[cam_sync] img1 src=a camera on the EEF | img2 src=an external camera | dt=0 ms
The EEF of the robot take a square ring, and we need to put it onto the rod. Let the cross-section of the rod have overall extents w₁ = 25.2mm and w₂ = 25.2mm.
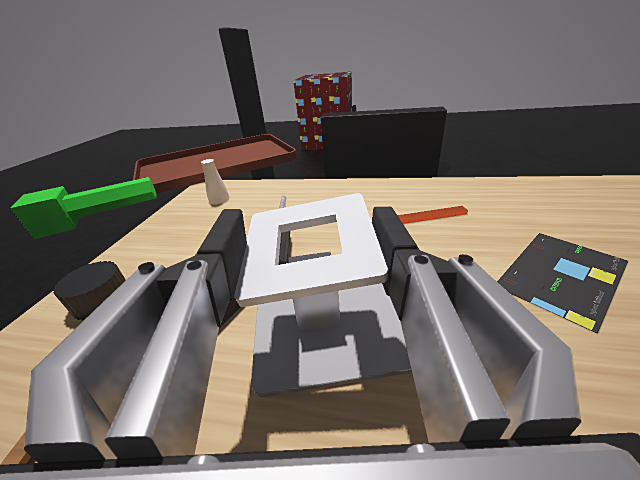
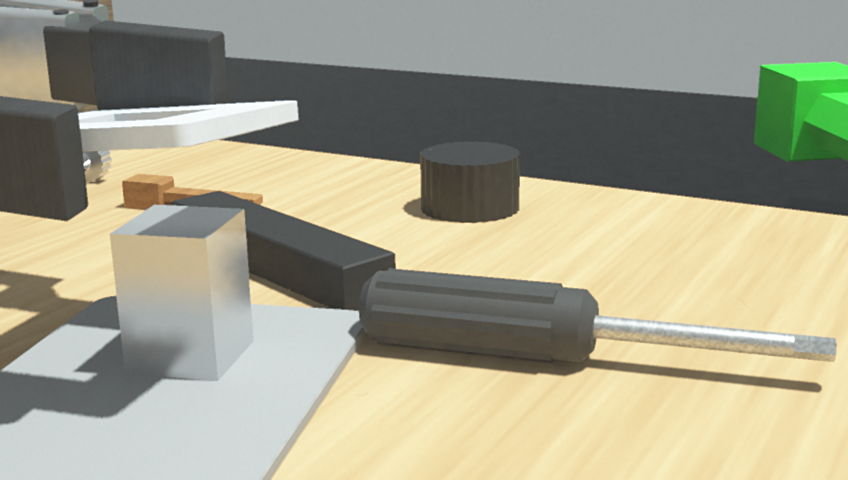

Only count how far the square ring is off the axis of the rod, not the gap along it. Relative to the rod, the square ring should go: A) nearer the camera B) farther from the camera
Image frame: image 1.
B
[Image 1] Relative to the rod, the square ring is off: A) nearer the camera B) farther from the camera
A
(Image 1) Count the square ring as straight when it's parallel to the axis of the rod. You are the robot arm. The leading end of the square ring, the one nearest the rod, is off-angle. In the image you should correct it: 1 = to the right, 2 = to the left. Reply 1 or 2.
2
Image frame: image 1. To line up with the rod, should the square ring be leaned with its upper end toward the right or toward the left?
Its upper end should be leaned toward the right.
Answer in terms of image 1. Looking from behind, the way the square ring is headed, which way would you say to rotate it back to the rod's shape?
Counterclockwise.
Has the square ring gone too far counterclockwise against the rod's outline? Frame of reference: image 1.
No
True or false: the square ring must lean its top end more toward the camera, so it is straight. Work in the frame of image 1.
False
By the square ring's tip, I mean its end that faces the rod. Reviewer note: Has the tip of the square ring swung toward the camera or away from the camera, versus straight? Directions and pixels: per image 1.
The tip has swung 5° away from the camera.
